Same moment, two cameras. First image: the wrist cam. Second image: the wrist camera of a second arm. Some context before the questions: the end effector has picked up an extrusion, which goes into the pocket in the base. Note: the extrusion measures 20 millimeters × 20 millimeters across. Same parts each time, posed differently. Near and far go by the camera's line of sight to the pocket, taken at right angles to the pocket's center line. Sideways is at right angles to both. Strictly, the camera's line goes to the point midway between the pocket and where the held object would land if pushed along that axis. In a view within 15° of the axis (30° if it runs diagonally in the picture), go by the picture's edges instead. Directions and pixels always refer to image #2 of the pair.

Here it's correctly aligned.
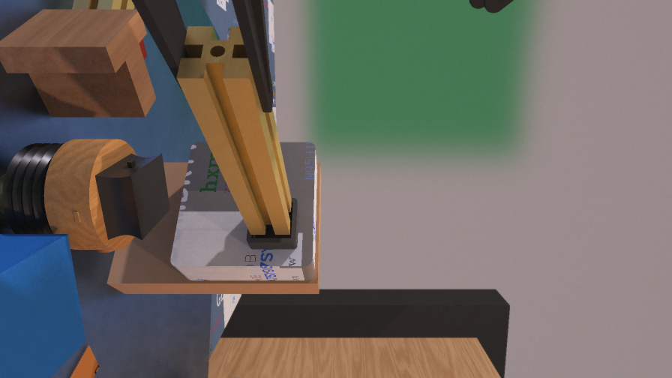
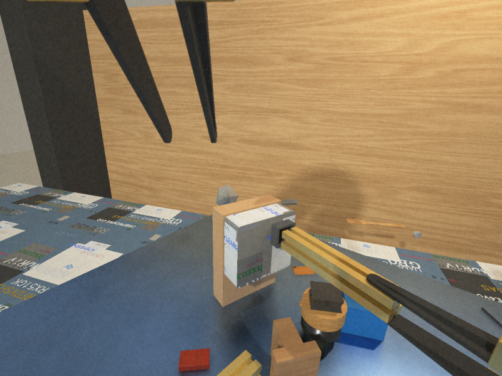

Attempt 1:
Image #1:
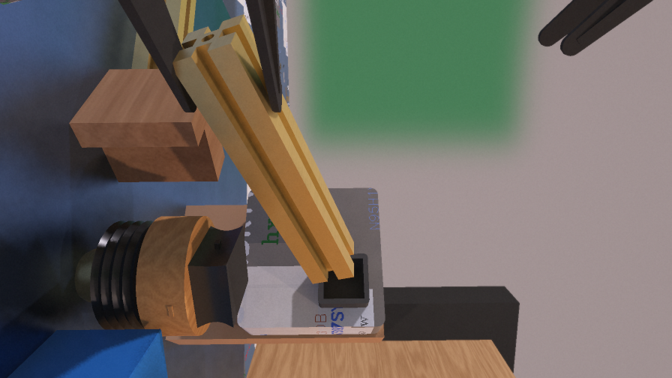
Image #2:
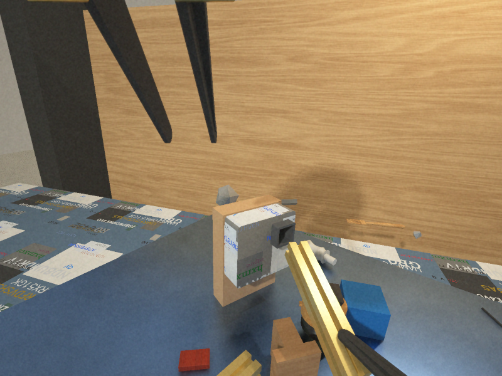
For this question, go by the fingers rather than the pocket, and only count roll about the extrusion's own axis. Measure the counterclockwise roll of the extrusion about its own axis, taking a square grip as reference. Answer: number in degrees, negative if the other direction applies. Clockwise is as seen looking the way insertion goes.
-1.7

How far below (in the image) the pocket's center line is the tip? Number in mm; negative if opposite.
5

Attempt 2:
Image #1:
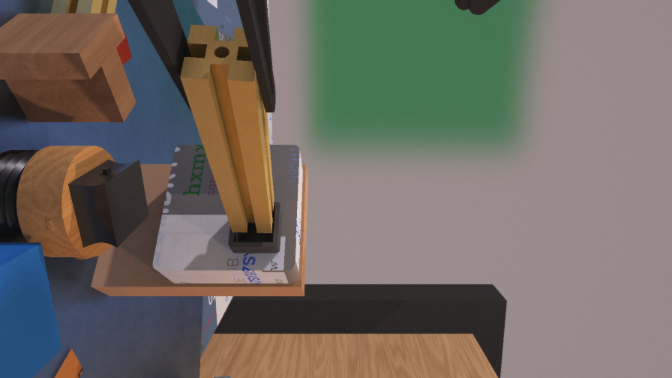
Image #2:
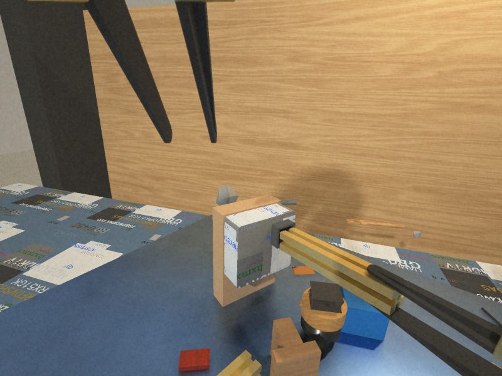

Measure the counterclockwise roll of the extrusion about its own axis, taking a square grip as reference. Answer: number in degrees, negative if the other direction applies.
0.0

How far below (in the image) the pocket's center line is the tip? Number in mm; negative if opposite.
2
